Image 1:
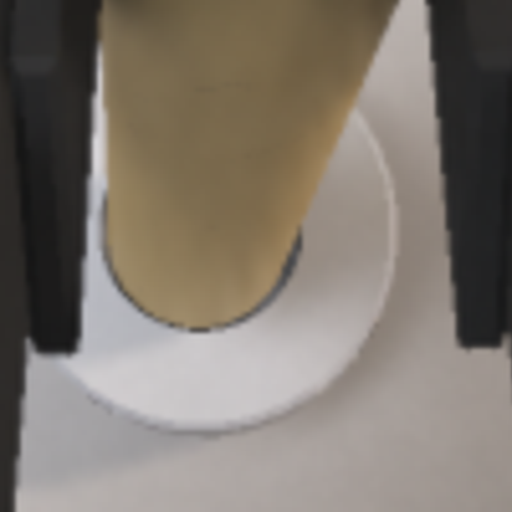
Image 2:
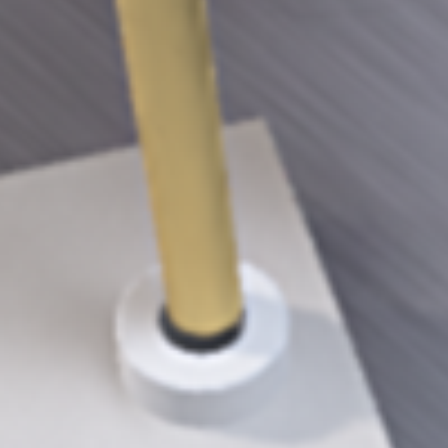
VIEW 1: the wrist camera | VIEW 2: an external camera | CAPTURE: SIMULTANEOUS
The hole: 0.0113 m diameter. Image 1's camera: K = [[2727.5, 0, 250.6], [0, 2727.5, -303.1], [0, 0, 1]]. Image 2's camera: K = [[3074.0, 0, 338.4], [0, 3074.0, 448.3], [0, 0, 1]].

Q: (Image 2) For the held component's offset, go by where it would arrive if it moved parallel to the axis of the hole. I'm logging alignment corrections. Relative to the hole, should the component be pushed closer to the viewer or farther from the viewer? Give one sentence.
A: It should be pushed closer to the viewer.
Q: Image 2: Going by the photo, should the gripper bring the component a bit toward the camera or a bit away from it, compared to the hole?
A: A bit toward the camera, 1 mm.
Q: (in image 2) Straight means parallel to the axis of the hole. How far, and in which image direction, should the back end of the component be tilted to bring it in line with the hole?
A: 3° to the right
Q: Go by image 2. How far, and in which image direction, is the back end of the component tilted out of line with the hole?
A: 3° to the left
